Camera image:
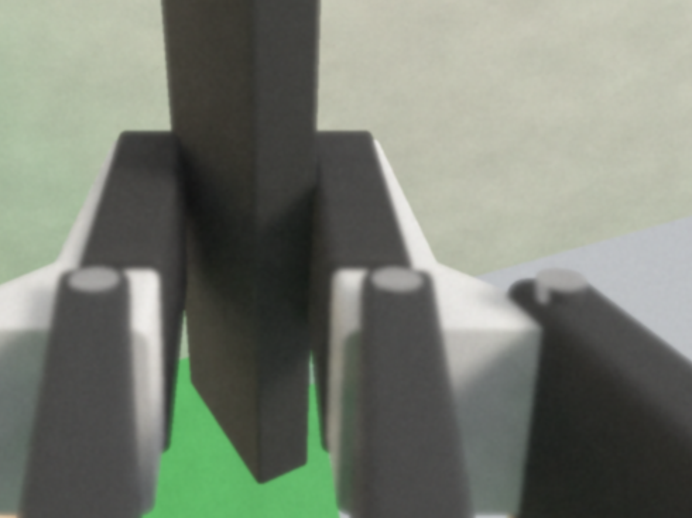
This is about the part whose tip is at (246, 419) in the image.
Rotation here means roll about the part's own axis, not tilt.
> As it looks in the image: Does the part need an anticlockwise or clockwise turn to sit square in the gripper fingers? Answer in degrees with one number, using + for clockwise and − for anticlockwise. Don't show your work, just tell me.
28

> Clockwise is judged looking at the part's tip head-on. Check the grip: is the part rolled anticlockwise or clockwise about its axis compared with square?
clockwise

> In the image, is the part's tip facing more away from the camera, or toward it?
away

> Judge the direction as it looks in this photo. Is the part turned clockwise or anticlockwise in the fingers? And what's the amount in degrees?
anticlockwise, 28°
